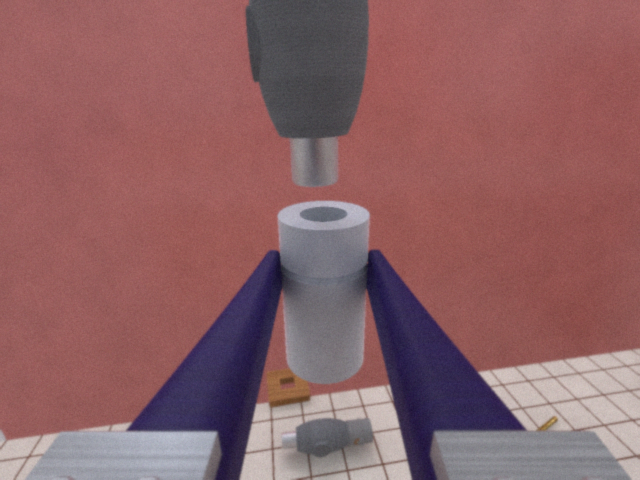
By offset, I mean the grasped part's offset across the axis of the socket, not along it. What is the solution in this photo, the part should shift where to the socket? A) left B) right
B
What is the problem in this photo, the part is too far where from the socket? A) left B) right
A
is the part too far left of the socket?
yes
